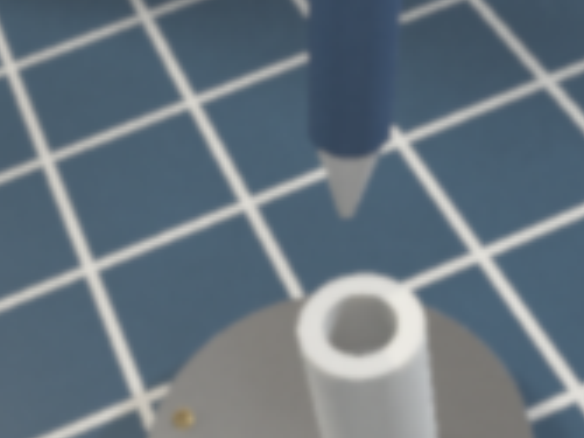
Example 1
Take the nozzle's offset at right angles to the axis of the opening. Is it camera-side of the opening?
Yes.
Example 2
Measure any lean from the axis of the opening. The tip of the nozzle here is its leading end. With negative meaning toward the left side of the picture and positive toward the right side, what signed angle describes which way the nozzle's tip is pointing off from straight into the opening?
-7.7°
